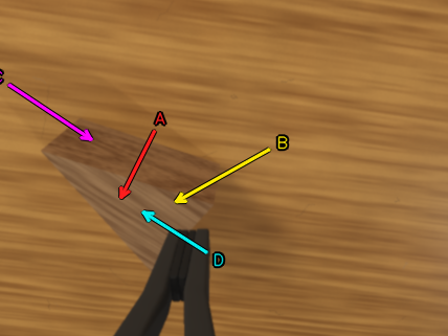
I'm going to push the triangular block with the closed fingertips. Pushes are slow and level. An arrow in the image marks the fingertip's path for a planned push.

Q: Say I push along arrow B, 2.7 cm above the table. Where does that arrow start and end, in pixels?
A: From (268, 149) to (176, 201)

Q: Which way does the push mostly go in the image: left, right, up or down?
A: left

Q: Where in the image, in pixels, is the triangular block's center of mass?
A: (148, 189)

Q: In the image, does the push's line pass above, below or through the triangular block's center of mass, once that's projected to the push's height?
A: Below it

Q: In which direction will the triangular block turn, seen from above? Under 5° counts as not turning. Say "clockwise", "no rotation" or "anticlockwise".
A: clockwise
